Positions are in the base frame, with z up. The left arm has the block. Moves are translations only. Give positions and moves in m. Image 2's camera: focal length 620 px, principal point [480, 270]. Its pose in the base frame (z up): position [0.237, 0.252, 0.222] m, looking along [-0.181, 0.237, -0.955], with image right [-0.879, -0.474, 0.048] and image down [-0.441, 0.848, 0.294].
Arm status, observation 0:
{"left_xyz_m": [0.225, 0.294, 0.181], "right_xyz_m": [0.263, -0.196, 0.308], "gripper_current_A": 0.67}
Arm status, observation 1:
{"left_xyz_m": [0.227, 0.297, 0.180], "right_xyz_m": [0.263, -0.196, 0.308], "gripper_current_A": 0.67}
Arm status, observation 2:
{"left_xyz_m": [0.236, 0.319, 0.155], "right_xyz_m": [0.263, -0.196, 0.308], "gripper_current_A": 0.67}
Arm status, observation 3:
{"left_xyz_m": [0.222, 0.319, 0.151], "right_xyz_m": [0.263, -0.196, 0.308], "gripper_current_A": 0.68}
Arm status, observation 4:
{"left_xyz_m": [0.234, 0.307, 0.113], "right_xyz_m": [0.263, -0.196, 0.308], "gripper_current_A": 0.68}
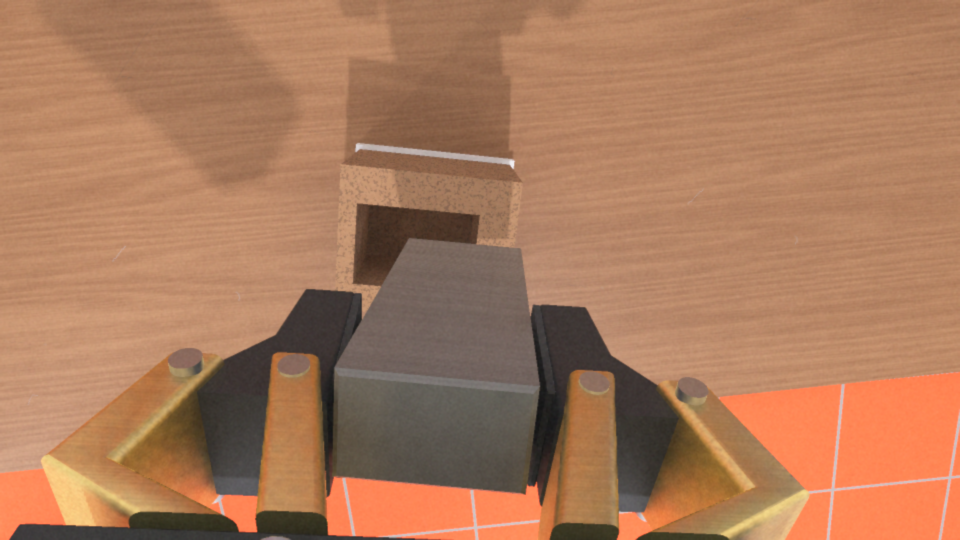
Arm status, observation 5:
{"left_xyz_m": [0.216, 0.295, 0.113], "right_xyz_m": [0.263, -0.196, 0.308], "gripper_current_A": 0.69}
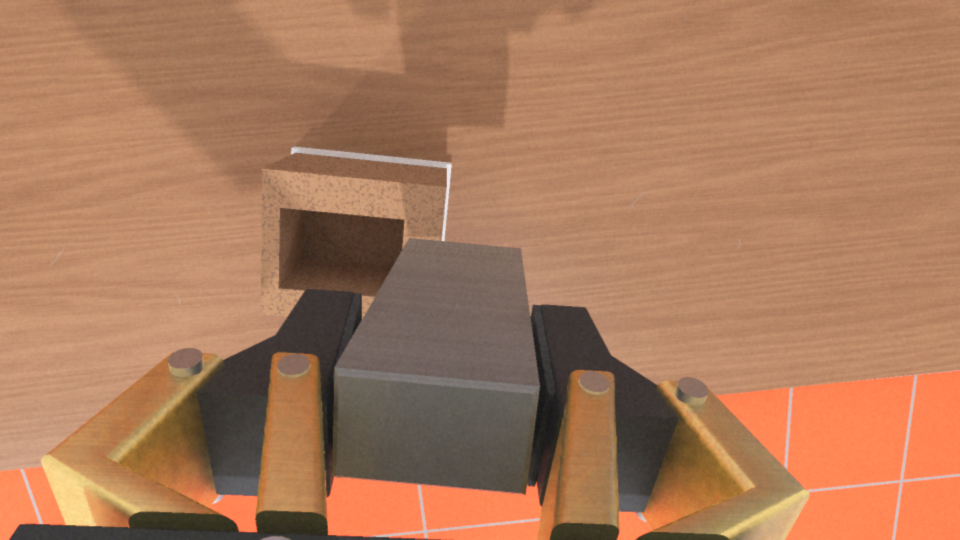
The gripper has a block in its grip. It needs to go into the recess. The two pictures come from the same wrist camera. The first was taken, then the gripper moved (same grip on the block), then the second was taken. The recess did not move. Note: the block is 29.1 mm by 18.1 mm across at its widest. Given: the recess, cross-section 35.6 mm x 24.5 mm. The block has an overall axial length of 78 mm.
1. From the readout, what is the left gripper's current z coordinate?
0.113
